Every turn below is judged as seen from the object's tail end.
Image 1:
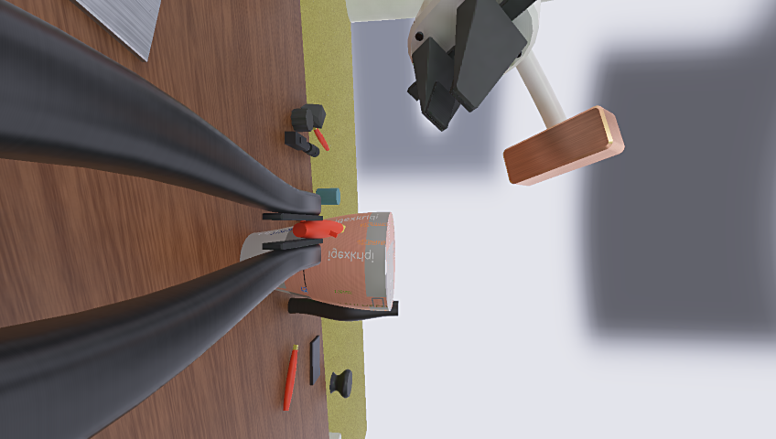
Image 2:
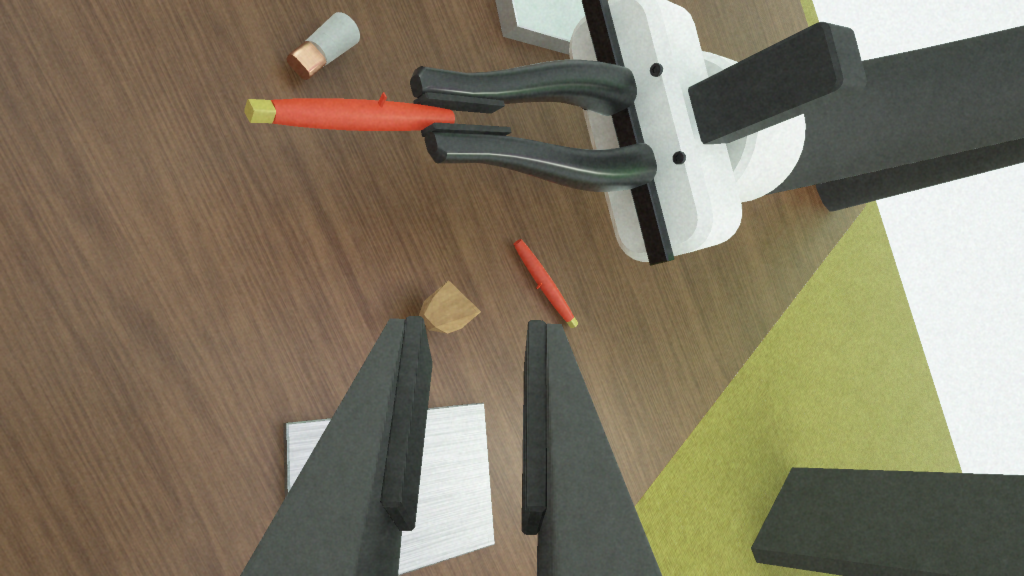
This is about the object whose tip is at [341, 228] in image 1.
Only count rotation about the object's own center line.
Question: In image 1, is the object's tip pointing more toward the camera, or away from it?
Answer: Away
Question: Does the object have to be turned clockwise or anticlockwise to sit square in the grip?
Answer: Anticlockwise
